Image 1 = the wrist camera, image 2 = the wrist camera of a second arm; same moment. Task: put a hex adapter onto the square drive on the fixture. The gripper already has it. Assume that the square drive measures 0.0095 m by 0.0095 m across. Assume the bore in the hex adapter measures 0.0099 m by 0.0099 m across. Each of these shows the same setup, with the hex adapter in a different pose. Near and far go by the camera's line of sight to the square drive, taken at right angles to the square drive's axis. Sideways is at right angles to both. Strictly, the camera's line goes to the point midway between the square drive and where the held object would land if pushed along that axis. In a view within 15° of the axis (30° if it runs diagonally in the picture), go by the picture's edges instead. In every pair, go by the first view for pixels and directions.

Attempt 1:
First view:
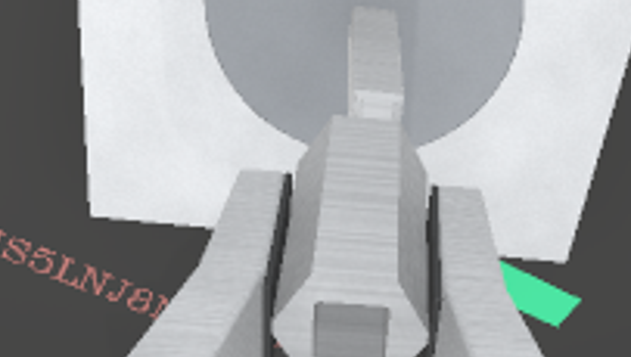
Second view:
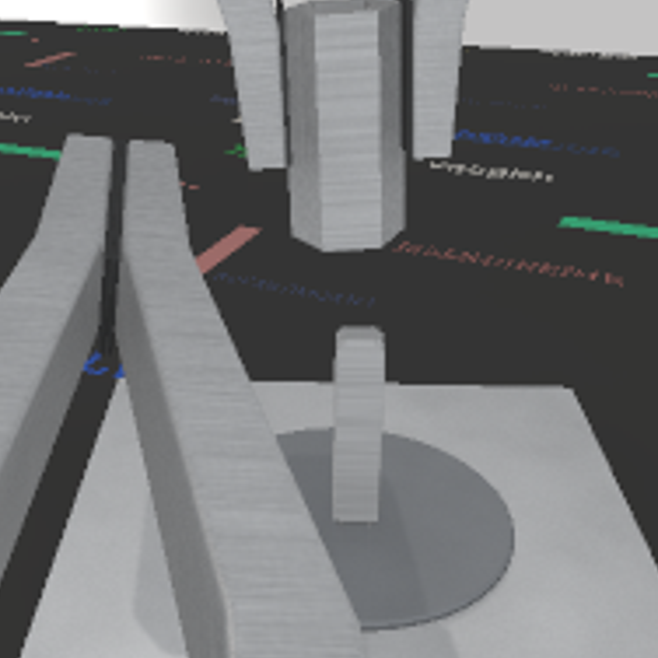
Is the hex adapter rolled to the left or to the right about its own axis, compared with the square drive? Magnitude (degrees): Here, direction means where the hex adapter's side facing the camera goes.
3° left
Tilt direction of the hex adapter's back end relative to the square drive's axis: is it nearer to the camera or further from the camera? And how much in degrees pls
0°
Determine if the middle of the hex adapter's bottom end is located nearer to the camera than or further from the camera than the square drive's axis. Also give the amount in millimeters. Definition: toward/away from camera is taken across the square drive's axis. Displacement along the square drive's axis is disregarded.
2 mm nearer
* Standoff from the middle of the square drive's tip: 21 mm

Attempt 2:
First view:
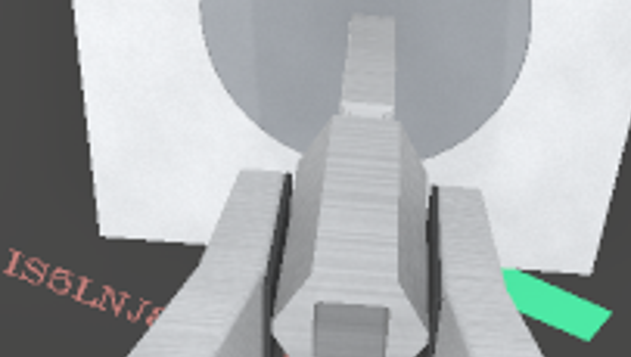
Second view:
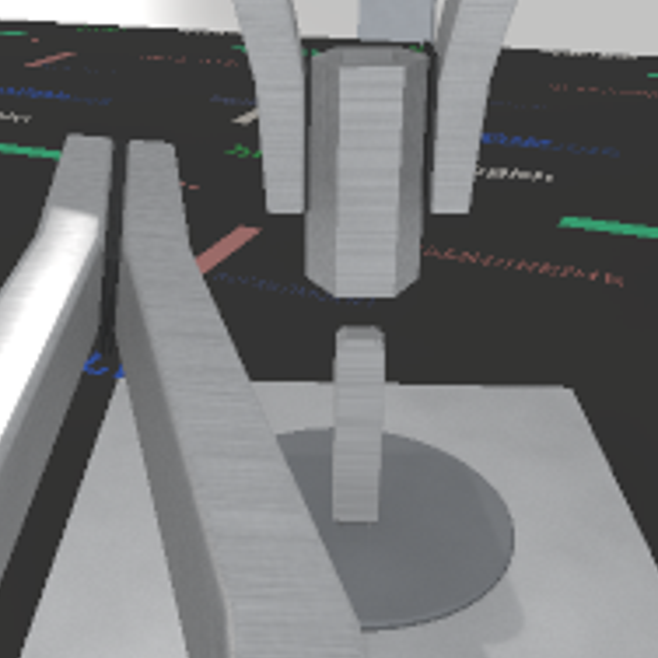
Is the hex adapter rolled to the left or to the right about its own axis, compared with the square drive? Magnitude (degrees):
0°
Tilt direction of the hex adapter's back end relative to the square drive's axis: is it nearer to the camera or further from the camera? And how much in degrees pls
0°
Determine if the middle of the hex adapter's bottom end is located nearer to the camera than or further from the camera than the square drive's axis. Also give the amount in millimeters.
0 mm
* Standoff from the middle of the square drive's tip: 12 mm

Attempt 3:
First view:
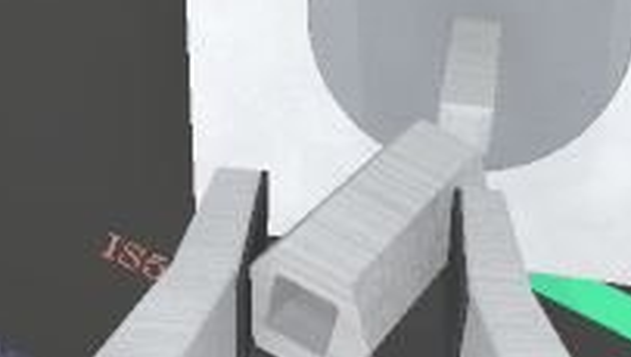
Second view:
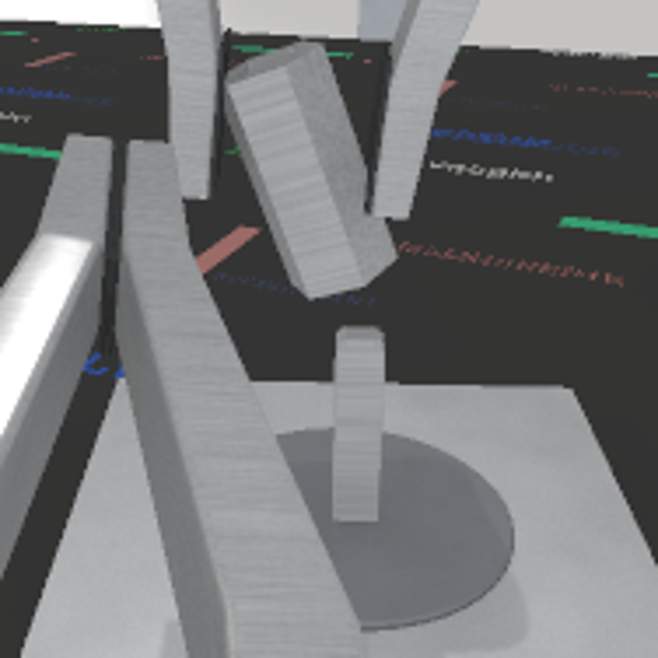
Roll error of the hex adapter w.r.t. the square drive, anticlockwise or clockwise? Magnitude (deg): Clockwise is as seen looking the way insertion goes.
10° clockwise
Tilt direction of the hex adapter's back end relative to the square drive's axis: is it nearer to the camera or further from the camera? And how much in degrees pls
0°
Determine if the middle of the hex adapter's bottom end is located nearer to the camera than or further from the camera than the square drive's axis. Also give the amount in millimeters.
2 mm further
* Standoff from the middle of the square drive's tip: 14 mm

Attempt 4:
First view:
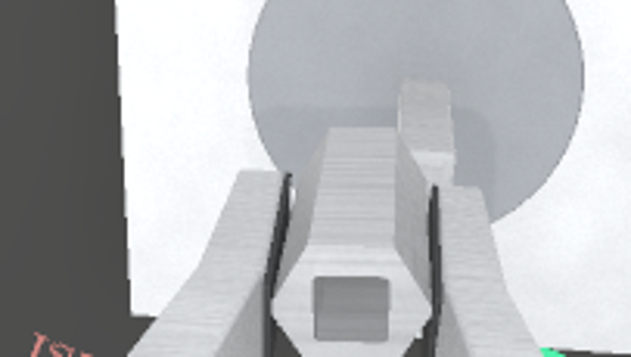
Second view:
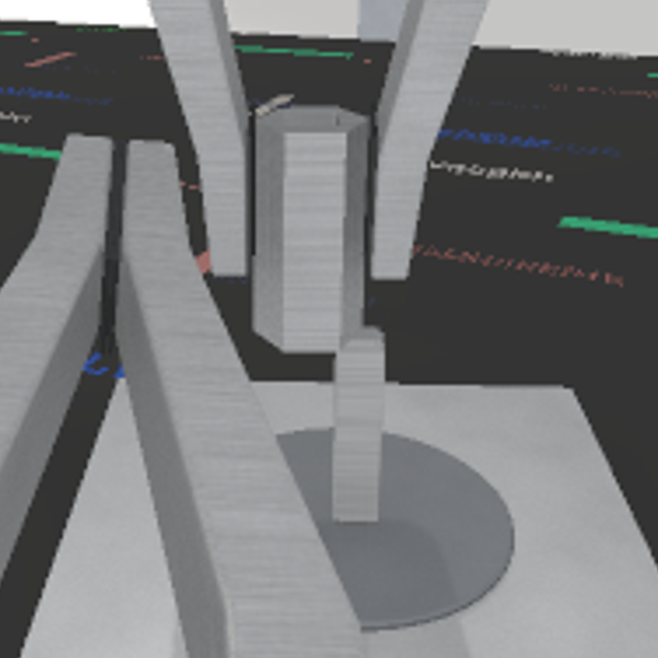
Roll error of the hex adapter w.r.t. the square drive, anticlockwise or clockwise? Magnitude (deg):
4° anticlockwise
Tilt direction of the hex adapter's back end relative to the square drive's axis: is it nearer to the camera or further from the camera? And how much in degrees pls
0°
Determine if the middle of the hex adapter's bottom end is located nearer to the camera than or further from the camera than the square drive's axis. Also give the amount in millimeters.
0 mm
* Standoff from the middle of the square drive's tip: 1 mm

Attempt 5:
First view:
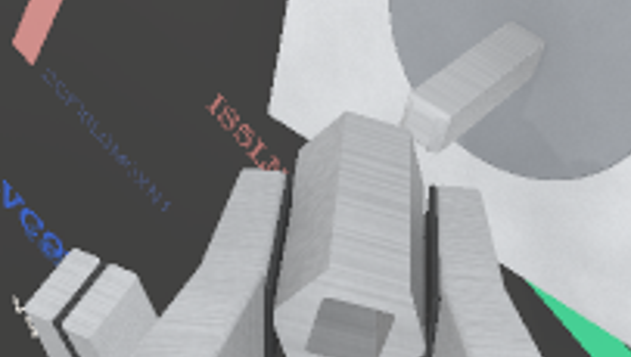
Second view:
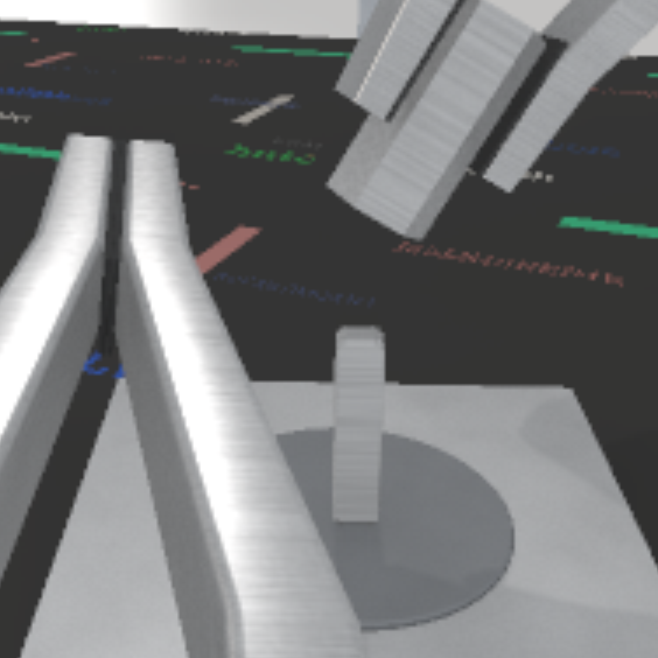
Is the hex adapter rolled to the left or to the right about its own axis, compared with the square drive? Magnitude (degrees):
1° right
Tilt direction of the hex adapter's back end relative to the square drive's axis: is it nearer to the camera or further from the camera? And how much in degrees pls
24° nearer
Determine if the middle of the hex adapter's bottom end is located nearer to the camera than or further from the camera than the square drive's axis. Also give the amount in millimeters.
6 mm nearer
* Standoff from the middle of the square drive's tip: 24 mm

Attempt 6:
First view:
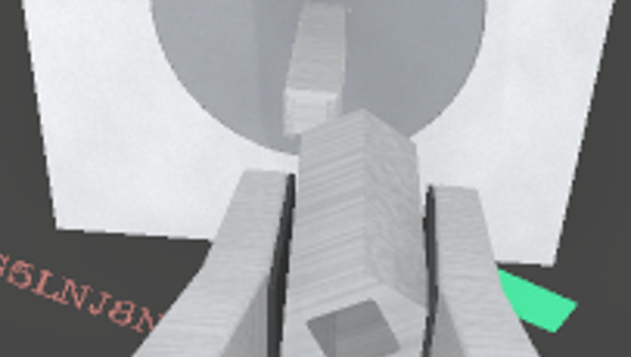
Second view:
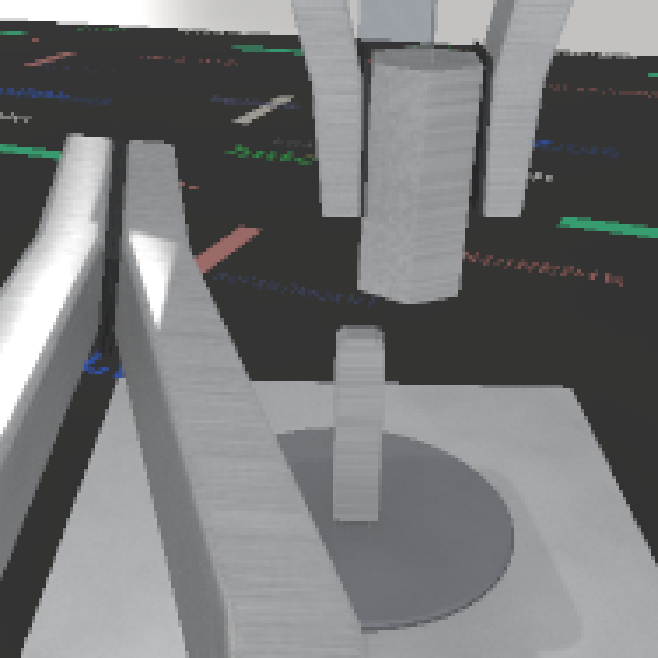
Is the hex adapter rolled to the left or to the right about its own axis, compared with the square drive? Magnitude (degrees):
27° left
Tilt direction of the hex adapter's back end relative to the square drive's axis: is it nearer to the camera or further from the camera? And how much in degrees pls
1° further
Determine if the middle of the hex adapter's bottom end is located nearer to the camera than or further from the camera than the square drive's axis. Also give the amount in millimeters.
1 mm further
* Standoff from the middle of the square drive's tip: 12 mm
